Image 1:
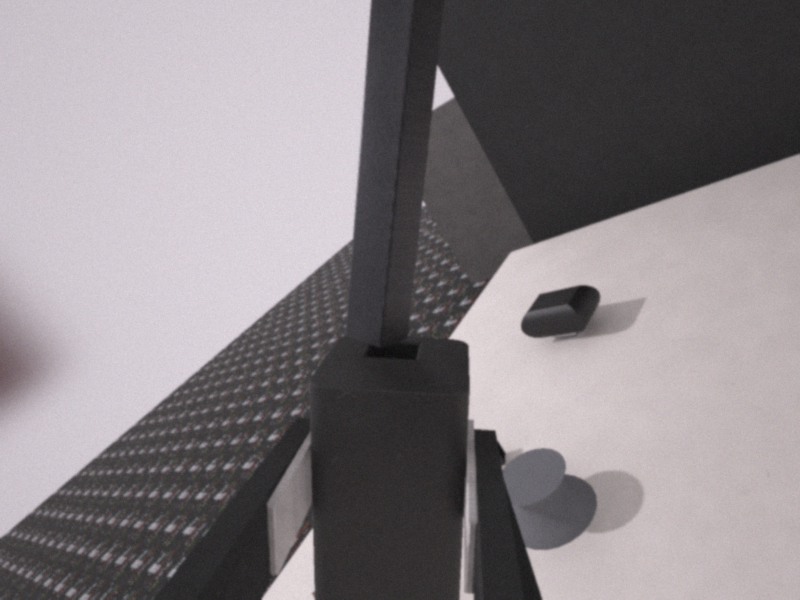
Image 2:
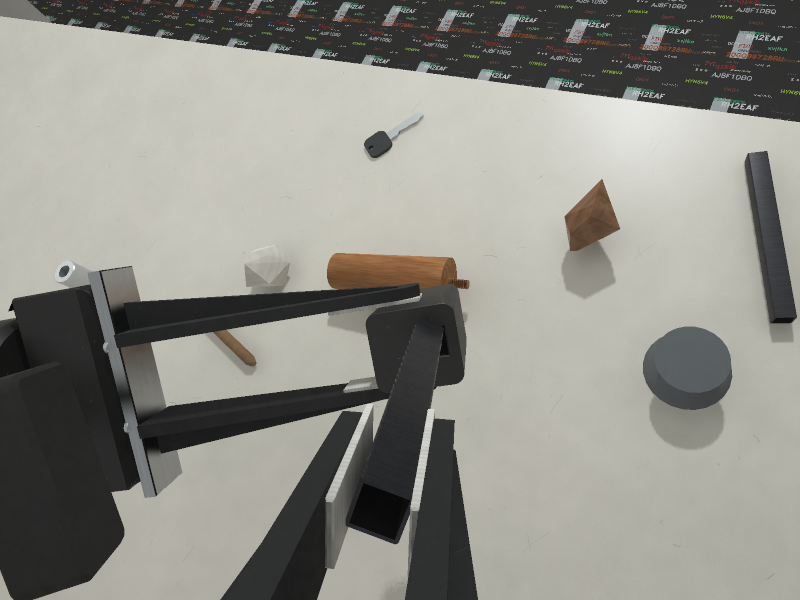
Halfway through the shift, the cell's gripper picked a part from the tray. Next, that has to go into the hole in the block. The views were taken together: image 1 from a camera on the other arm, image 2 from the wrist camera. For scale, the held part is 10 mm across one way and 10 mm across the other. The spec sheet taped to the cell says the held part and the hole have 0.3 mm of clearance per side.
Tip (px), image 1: (377, 336)
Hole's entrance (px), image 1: (393, 349)
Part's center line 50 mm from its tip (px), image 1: (399, 88)
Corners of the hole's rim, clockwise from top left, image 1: (373, 340), (419, 343), (415, 359), (365, 356)
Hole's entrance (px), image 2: (431, 342)
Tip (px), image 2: (426, 335)
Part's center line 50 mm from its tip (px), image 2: (411, 392)
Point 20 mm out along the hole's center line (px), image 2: (426, 357)
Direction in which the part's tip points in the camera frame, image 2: [0.13, -0.23, 0.96]
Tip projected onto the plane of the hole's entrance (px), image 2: (427, 333)
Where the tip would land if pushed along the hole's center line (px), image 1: (376, 350)

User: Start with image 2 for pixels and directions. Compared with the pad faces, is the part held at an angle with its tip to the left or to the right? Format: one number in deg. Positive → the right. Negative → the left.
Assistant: 0

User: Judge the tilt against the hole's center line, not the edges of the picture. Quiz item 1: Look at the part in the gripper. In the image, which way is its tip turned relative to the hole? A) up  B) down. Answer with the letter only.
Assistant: A

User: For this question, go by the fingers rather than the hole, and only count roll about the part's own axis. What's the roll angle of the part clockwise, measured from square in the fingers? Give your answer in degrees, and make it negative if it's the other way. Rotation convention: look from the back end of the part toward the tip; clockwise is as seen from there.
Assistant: 17

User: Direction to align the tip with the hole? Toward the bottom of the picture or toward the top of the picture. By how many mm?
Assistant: Down, 3.2 mm

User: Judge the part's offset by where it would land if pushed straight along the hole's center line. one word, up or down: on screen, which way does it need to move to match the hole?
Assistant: down

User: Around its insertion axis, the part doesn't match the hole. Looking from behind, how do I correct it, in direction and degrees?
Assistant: Counter-clockwise by 29°

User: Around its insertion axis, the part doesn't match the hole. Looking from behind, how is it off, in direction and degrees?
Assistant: Clockwise by 29°

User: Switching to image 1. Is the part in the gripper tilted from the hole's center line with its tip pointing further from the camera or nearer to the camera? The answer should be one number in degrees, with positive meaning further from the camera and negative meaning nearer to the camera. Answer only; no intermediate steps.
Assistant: 1

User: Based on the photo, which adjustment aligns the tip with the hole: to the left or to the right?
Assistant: Right
